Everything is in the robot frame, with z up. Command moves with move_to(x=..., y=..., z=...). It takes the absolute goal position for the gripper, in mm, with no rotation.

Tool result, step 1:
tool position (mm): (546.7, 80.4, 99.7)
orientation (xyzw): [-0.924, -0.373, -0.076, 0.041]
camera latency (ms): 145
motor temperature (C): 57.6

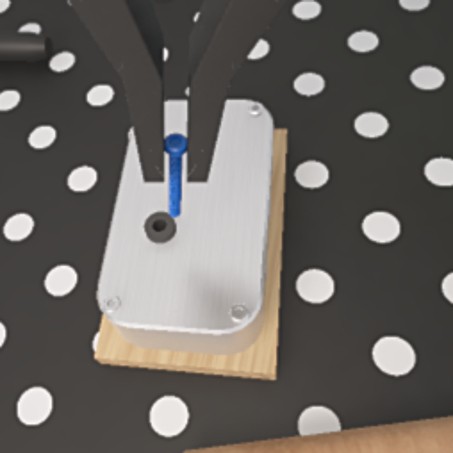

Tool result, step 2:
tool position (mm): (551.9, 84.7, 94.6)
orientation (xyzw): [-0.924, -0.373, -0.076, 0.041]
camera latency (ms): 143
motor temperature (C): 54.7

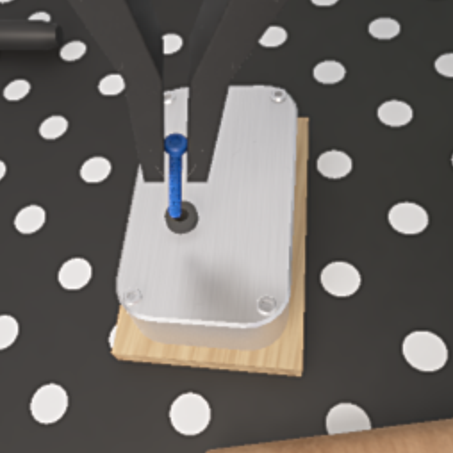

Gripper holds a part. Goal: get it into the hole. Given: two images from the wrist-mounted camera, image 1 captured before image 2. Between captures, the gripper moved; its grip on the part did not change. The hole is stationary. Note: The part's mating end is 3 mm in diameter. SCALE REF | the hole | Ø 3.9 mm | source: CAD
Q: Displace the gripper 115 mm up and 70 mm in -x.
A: move_to(x=481.9, y=84.7, z=209.6)

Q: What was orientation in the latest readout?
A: [-0.924, -0.373, -0.076, 0.041]

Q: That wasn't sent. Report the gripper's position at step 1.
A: (546.7, 80.4, 99.7)

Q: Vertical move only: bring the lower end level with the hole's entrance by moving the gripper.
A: move_to(x=551.9, y=84.7, z=84.8)
